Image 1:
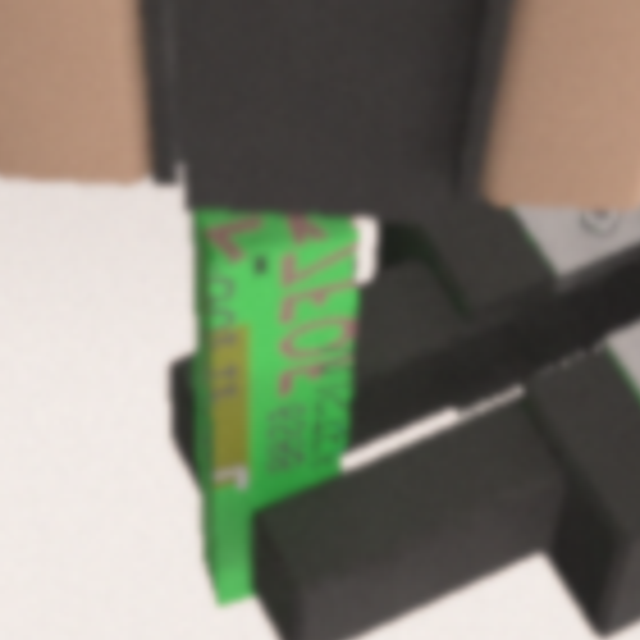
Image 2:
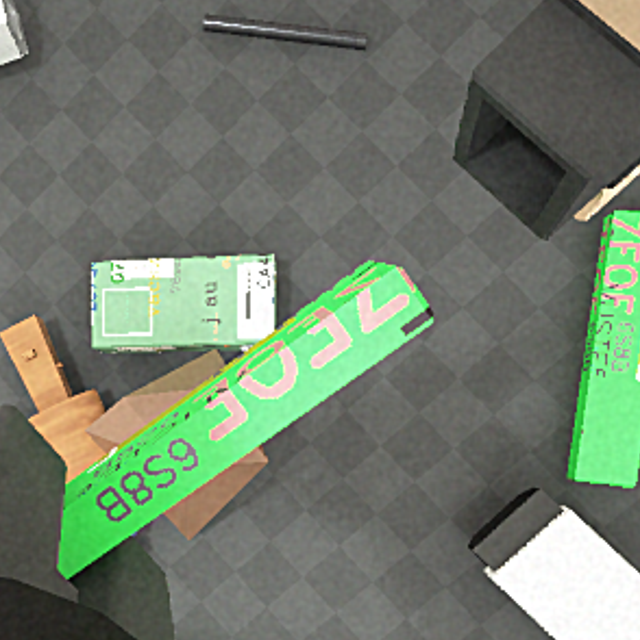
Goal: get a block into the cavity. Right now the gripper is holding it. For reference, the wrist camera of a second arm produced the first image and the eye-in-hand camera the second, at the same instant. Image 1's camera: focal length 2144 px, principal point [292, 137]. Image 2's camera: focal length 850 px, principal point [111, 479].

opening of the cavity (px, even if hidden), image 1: [317, 145]
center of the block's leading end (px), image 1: [275, 215]
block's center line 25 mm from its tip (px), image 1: [272, 359]
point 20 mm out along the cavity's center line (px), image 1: [312, 251]
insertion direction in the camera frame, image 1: [0.02, -0.51, -0.86]
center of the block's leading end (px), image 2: [403, 286]
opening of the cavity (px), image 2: [510, 167]
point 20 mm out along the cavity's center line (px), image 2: [362, 305]
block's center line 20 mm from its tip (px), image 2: [256, 392]
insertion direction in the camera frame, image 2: [0.70, -0.68, -0.23]
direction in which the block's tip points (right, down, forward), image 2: [0.78, -0.57, -0.25]
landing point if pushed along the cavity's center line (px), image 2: [511, 184]
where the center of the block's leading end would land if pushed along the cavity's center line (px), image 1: [276, 133]
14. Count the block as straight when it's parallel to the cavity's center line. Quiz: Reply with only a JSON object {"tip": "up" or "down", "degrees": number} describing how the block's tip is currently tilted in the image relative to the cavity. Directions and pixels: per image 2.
{"tip": "down", "degrees": 8}
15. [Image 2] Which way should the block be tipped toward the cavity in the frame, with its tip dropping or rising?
rising
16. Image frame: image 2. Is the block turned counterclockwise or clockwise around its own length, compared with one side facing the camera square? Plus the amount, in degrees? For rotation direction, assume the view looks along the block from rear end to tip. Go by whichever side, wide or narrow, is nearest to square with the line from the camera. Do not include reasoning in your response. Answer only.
clockwise, 11°
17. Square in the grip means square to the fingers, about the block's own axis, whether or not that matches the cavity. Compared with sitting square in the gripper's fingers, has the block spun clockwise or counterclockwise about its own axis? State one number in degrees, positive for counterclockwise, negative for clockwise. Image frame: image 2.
9
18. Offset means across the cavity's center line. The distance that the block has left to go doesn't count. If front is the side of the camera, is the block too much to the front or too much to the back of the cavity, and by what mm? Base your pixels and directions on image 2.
Too much to the back, 3 mm.
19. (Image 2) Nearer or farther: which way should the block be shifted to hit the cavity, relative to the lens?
Nearer
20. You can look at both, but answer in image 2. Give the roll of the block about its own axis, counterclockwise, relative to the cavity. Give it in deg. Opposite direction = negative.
-20
